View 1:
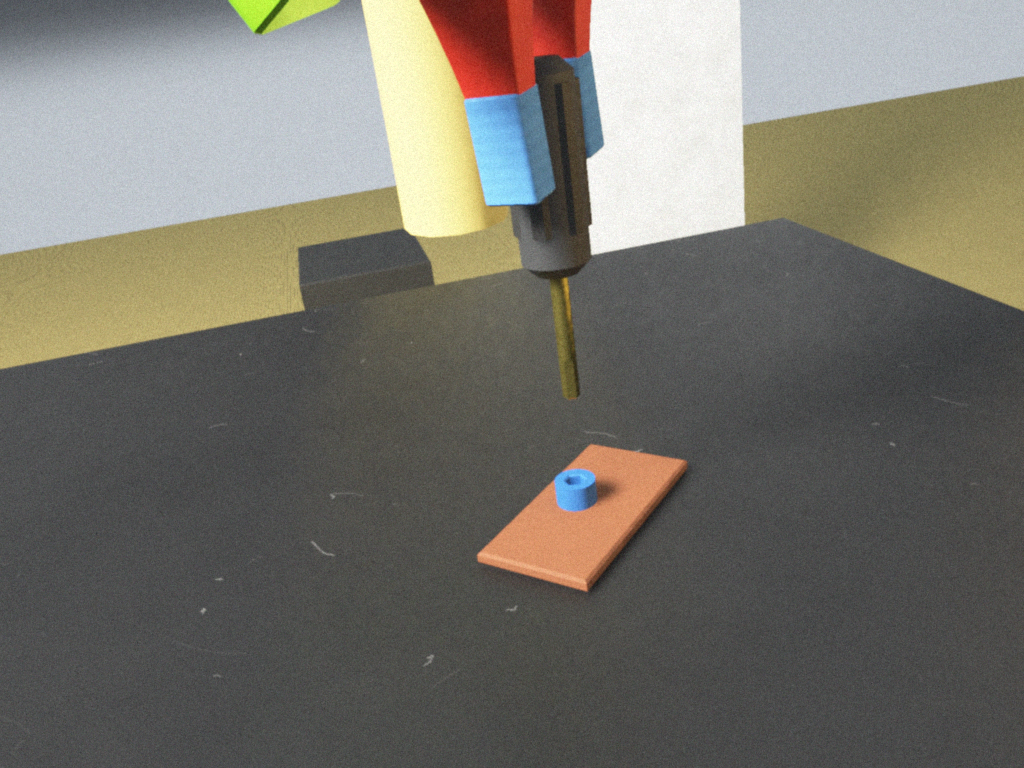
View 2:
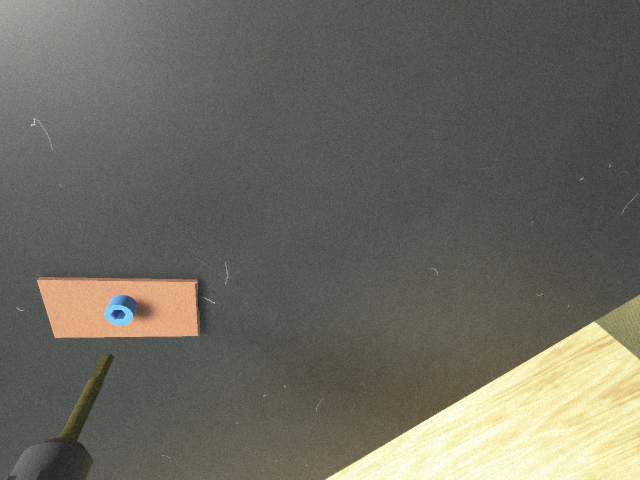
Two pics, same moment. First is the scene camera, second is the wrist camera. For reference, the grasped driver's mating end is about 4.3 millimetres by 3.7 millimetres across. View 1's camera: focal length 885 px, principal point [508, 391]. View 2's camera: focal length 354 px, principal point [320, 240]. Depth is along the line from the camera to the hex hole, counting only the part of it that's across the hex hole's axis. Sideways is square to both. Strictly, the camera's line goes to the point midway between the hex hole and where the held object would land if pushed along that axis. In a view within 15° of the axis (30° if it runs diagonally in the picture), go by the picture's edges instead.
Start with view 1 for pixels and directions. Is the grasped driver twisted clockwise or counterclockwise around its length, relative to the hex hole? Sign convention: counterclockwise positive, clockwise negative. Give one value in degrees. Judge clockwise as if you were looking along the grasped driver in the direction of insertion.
5
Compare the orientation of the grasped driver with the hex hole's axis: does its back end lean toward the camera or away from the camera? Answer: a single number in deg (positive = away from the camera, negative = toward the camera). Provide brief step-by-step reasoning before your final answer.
If it were straight, the grasped driver would be seen about 65° from end-on
It's seen about 65° from end-on
Its back end leans 65 - 65 = 0°
=> 0
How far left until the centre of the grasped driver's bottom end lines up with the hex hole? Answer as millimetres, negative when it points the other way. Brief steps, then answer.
Tip at [571, 396], hex hole at [574, 479]
Gap along the axis ≈ 21.3 mm
Pushed straight in, it lands at [580, 472]
Its miss has a component of 6.2 px right
Scale that way ≈ 3.99 px/mm
Offset = 6.2 / 3.99 = 1.6 mm
=> 1.6
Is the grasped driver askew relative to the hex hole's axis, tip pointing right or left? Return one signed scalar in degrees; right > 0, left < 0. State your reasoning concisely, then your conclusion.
Tip at [571, 396]
50 mm back along its center line: [548, 191]
If it were straight, that would be at [548, 191]
The difference has a component of 0.0 px right
At about 4.55 px/mm, that's 0.0 / 4.55 = 0.0 mm
Its back end leans asin(0.0 / 50) = 0° that way
=> 0
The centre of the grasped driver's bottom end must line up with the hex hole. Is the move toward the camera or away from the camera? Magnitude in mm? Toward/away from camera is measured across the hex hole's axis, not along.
3.2 mm toward
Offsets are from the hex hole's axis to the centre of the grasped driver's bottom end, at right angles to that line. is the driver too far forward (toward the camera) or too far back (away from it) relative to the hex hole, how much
too far back, 3.2 mm
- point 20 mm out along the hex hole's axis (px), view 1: [566, 407]
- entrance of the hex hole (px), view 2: [118, 315]
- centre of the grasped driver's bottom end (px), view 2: [108, 356]
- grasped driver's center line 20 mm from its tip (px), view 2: [82, 410]
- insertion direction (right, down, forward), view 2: [-0.14, -0.49, 0.86]
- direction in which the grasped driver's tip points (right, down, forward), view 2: [-0.14, -0.49, 0.86]
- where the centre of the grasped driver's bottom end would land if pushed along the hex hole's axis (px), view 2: [128, 314]
